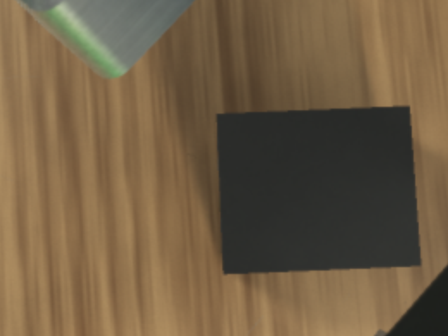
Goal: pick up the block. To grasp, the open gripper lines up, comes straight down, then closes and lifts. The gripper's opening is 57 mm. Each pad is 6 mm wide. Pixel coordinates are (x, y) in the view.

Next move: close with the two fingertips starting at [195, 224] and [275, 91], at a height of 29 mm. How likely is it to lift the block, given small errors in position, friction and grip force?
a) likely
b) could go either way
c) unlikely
c
